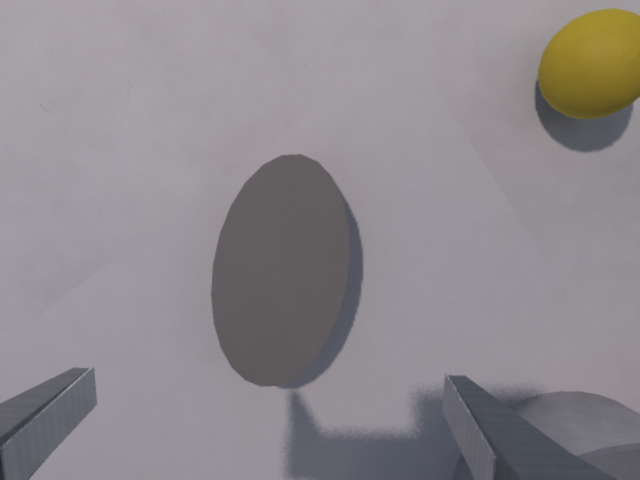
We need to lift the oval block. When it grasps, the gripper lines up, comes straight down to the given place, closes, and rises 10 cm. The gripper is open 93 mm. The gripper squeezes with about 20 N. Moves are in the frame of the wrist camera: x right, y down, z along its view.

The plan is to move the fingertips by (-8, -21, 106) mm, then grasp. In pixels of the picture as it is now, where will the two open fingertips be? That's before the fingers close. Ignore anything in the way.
(187, 275) and (367, 279)

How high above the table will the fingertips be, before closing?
36 mm

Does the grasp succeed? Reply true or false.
false

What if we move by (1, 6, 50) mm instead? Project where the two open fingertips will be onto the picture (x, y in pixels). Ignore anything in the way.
(165, 356) and (407, 361)
